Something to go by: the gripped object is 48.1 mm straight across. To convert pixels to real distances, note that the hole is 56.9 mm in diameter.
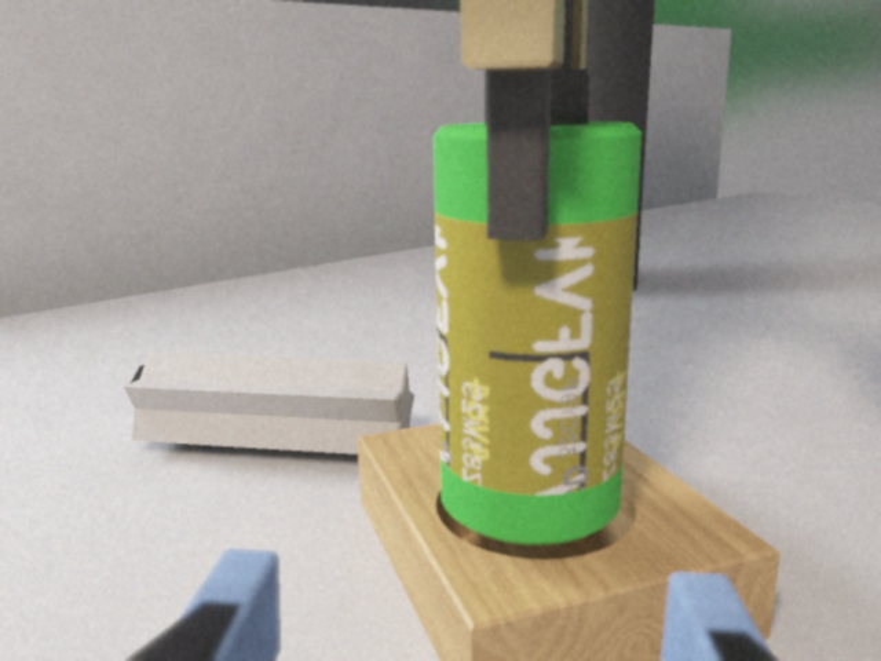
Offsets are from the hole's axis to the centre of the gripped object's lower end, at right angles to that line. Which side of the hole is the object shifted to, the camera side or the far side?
The camera side, 10.9 mm.
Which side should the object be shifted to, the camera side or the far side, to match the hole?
The far side, 10.9 mm.
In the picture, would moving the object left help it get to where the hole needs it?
No
